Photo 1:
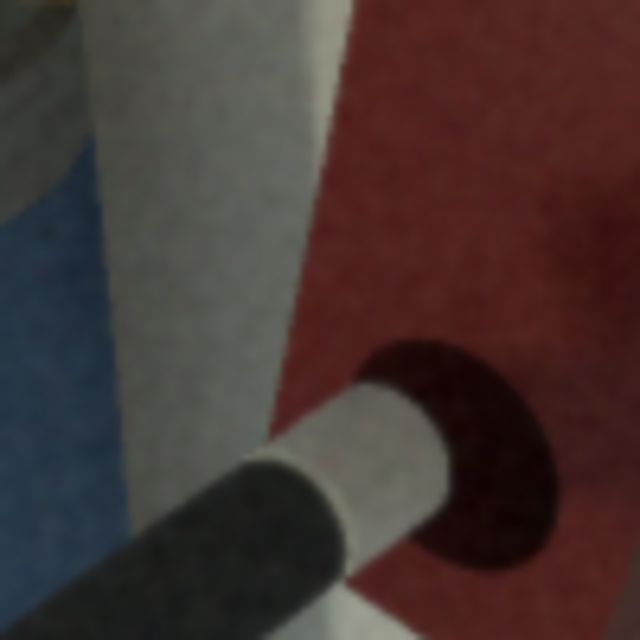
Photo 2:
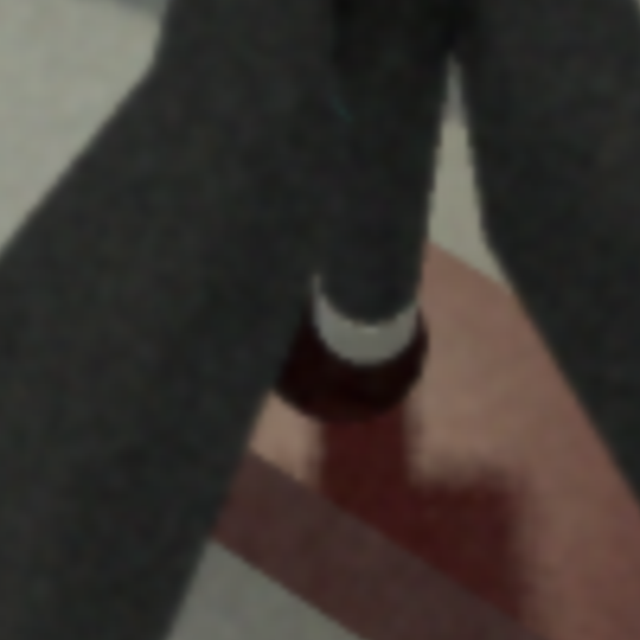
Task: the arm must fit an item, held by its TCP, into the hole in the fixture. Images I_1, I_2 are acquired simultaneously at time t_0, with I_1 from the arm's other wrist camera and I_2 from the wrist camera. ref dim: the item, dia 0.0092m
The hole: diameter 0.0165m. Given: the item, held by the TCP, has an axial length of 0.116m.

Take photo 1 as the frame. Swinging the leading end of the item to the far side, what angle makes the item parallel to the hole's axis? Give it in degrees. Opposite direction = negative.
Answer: 0

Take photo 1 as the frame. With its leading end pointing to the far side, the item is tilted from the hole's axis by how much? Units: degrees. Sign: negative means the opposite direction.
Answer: 0

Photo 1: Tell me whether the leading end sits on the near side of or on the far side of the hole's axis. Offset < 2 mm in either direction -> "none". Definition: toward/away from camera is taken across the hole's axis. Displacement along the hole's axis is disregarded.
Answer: none
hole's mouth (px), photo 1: (451, 457)
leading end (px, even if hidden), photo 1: (397, 445)
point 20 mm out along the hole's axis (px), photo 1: (257, 600)
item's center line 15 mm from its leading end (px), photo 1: (250, 552)
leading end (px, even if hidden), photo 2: (366, 319)
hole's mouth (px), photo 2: (341, 342)
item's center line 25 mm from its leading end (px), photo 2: (374, 222)
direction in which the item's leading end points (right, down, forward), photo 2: [0.00, 0.56, 0.83]
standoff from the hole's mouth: 3.1 mm
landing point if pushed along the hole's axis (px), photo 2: (365, 330)
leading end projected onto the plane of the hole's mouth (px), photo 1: (425, 425)
